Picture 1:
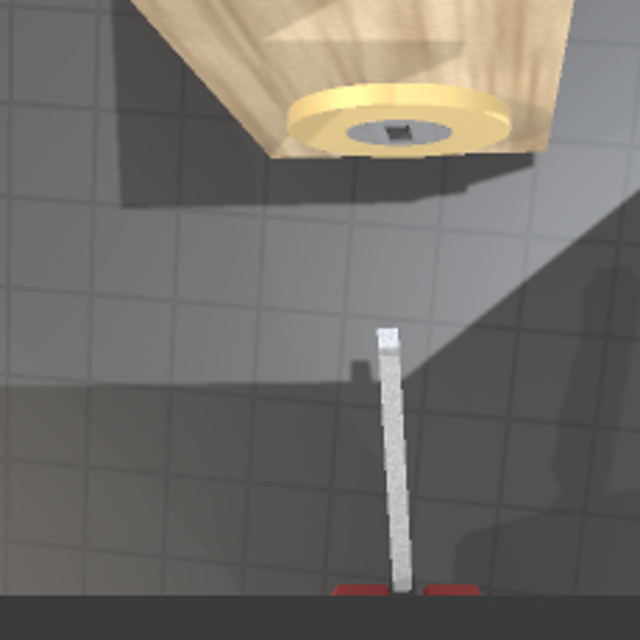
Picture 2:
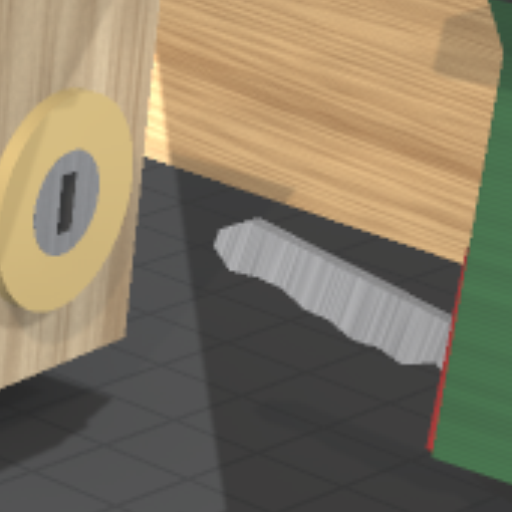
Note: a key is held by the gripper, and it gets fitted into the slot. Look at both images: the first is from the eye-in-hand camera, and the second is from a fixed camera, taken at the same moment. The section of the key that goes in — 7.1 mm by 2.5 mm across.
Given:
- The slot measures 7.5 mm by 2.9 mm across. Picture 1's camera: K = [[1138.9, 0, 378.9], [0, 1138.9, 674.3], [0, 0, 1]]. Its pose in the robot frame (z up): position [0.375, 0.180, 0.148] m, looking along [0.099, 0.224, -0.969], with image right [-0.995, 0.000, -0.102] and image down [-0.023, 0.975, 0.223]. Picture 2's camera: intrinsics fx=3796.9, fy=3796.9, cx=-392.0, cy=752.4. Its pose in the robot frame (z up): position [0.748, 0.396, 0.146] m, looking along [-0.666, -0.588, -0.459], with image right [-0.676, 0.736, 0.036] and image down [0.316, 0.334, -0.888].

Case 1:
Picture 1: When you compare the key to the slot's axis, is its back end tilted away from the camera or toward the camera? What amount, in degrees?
11° away
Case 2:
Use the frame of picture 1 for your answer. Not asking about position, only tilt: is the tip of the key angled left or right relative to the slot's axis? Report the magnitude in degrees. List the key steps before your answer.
Tip at (387, 327)
30 mm back along its center line: (400, 556)
If it were straight, that would be at (387, 566)
The difference has a component of 13.9 px right
At about 7.51 px/mm, that's 13.9 / 7.51 = 1.9 mm
Its back end leans asin(1.9 / 30) = 4° that way, so its tip points left
Final answer: 4° left
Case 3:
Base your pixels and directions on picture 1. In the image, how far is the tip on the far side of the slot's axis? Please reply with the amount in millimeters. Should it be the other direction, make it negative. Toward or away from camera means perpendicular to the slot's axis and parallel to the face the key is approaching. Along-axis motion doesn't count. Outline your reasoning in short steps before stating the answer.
Picture 1: tip at (387, 327), slot at (399, 133)
Picture 2: tip at (221, 236), slot at (66, 203)
Let g be the gap along the axis, d the offset away from picture 1's camera, and s the offset to the right in picture 1
s ≈ -1.4 mm
In picture 1 it looks 21.9 mm out along the axis: 0.98 g + 0.22 d = 21.9
In picture 2 it looks -1.6 mm across the axis (down is positive): 0.96 d - 0.29 s = -1.6
Solving: g = 22.8 mm, d = -2.1 mm
Final answer: -2.1
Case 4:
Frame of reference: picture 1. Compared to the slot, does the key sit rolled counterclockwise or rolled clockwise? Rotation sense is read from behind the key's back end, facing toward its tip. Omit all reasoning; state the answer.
Clockwise
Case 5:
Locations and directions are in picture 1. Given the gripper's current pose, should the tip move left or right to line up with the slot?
Right
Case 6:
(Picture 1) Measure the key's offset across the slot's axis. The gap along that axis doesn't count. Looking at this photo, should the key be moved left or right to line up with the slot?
It should be moved right.
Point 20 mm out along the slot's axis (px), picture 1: (398, 304)
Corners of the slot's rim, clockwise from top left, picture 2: (62, 175), (76, 170), (70, 229), (56, 235)
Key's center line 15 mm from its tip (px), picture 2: (329, 291)
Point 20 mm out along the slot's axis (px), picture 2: (205, 245)
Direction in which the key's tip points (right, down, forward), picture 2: [-0.75, -0.48, 0.46]
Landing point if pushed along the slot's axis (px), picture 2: (62, 187)
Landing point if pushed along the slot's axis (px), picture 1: (387, 128)
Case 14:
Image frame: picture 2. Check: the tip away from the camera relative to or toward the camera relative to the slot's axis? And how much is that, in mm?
2.0 mm toward
